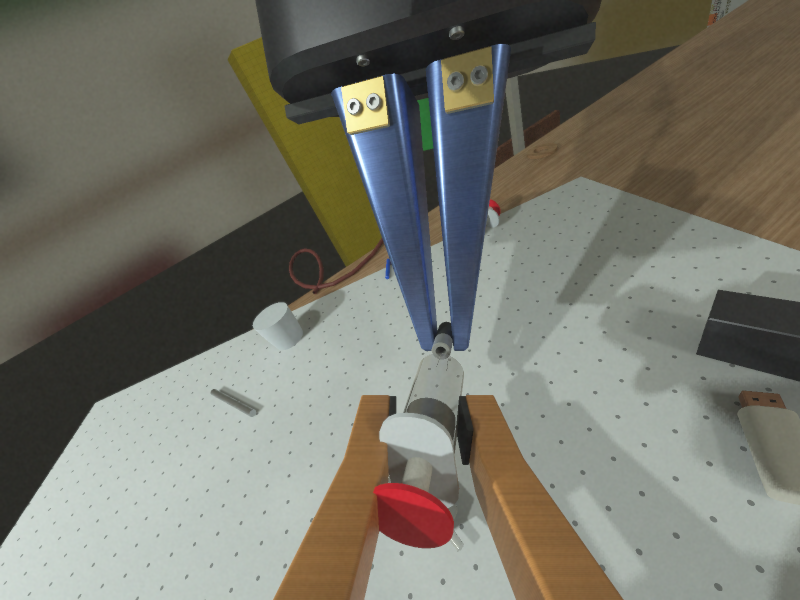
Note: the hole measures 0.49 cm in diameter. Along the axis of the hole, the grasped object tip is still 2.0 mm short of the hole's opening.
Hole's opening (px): (441, 351)
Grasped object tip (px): (444, 356)
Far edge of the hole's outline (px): (439, 356)
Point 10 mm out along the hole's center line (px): (437, 363)
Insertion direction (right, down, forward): [0.25, -0.34, 0.91]
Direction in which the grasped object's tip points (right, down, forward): [0.25, -0.42, 0.87]
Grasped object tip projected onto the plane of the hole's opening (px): (445, 354)

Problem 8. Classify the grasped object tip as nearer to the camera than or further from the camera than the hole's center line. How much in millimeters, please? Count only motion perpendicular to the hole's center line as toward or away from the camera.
0.7 mm further

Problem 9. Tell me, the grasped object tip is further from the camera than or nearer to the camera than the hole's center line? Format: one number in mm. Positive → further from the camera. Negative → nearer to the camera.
0.7

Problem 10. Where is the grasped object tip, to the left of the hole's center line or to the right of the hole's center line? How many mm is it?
2.0 mm right

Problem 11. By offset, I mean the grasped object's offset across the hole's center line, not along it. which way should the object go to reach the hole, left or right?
left

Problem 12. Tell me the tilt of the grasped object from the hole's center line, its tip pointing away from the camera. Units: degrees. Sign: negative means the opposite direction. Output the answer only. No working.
-5
